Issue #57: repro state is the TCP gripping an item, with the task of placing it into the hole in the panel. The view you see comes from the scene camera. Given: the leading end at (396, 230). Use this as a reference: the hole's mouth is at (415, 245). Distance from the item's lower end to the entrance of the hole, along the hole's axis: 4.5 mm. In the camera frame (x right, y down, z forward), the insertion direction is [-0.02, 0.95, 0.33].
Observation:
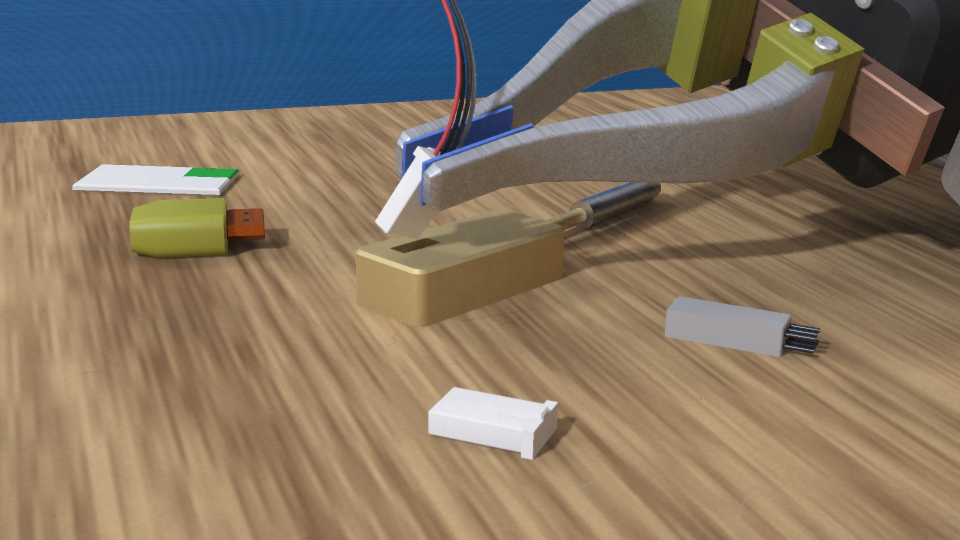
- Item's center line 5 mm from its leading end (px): (408, 212)
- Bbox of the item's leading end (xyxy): [373, 221, 418, 239]
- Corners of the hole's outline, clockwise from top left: (389, 248), (426, 237), (441, 242), (404, 253)
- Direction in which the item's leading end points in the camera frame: [-0.53, 0.79, 0.31]
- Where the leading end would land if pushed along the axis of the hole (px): (396, 251)
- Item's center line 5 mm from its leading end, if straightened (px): (396, 208)
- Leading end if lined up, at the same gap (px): (415, 225)
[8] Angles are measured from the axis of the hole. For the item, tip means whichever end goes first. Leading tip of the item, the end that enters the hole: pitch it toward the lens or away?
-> Toward the lens
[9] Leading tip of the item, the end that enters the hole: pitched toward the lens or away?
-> Away
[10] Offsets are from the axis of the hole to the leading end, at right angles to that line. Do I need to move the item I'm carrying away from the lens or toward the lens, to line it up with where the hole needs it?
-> I need to move it away from the lens.
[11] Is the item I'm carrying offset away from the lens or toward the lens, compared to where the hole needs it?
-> It's offset toward the lens.
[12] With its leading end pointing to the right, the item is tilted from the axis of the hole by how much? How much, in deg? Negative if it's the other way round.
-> -30.9
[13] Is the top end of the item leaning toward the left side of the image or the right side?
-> Right side
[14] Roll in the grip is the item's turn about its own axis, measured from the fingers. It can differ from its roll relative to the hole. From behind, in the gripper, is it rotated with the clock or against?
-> against
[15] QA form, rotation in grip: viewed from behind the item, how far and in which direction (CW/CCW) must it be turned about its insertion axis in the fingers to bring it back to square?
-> 5.2° CW
